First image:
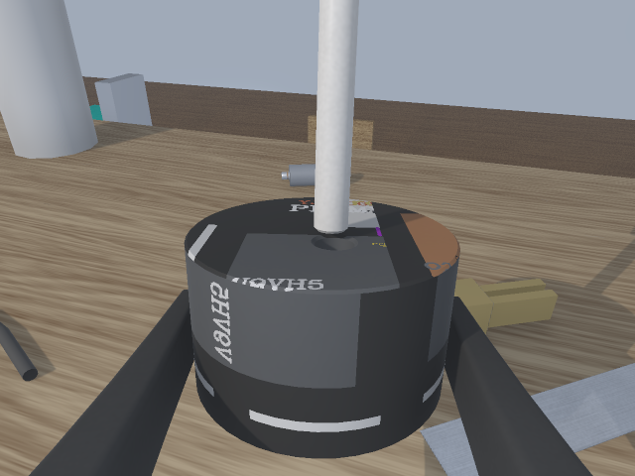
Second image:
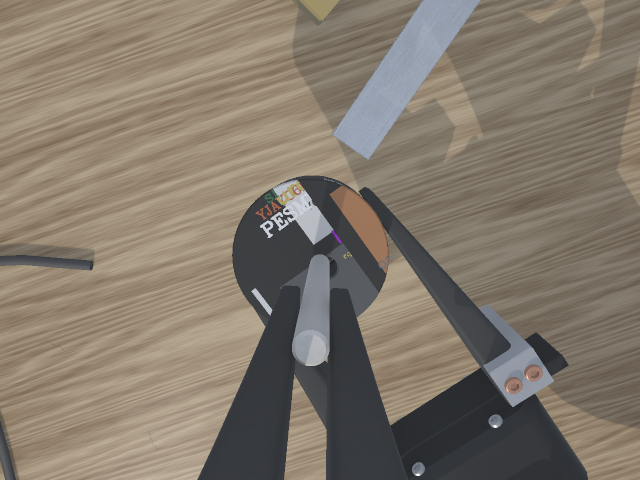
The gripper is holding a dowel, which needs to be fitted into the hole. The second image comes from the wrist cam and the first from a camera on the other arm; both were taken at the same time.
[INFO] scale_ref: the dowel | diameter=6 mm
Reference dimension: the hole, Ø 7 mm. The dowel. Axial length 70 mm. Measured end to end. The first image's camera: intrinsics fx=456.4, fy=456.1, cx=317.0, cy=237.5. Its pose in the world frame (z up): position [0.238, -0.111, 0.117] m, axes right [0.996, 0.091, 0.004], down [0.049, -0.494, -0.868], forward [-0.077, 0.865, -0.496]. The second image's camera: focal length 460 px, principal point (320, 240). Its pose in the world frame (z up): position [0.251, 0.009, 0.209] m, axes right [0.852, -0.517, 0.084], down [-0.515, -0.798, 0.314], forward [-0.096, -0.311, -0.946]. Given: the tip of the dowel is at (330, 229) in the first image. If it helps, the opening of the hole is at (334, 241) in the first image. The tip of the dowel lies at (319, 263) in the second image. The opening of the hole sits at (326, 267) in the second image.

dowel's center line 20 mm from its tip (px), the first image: (335, 111)
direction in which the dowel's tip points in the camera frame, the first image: [-0.03, 0.95, 0.31]
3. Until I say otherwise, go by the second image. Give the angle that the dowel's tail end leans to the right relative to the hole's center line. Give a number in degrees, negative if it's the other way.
-1
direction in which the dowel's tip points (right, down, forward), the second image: [0.02, -0.14, 0.99]
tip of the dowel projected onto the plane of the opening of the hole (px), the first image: (330, 236)
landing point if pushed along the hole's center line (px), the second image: (319, 262)
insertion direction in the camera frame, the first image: [-0.02, 0.94, 0.34]
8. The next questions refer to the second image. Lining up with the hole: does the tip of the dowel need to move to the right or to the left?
right
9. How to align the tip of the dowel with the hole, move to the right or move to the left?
right
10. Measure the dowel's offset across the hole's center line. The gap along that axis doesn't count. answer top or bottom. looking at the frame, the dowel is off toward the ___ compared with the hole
top
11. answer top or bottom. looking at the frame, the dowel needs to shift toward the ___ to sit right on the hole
bottom
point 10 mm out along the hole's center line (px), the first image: (336, 184)
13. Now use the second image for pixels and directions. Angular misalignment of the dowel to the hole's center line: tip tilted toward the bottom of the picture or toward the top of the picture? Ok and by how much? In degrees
down, 2°
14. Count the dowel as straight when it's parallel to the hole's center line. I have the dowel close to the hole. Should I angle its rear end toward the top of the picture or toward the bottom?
Bottom
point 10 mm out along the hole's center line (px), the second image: (326, 275)
